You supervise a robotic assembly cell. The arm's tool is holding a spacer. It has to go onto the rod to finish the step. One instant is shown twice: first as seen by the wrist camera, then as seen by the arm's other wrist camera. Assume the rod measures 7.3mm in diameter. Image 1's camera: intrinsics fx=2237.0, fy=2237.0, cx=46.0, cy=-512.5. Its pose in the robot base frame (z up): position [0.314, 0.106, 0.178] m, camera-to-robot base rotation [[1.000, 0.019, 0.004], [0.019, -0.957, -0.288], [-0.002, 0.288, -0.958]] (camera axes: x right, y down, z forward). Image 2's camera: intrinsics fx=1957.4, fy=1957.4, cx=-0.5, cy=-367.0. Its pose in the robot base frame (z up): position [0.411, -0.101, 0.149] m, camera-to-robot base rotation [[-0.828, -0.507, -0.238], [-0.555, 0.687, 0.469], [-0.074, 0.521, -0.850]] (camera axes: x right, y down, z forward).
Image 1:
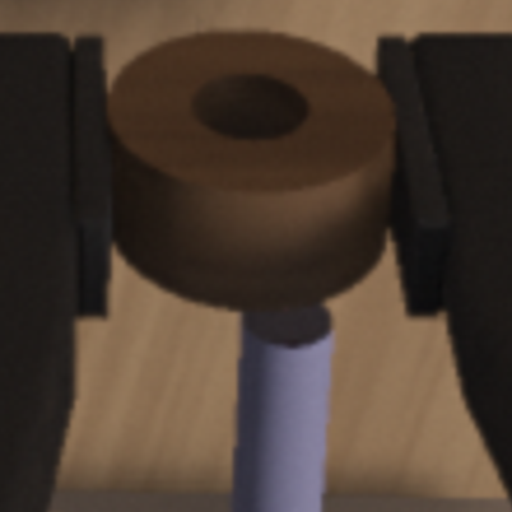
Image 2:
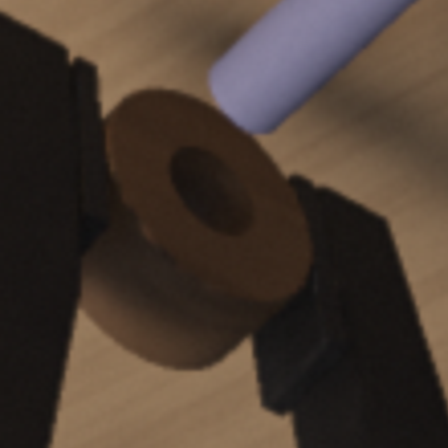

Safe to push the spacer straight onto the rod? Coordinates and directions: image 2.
Not yet. Shift the spacer 4 mm toward the top of the picture and 1 mm to the near side. Then guide it straight on.
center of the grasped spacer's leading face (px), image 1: [246, 222]
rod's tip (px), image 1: [287, 317]
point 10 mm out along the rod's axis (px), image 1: [293, 208]
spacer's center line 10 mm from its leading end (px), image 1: [249, 110]
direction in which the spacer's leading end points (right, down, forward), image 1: [0.00, 0.95, 0.31]
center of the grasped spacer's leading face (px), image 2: [211, 190]
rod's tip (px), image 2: [244, 97]
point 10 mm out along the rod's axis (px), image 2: [173, 164]
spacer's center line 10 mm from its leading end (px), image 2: [145, 255]
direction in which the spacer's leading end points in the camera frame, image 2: [0.54, -0.71, -0.46]
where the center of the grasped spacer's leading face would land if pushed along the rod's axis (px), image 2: [280, 128]
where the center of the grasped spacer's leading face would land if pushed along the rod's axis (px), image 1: [240, 327]
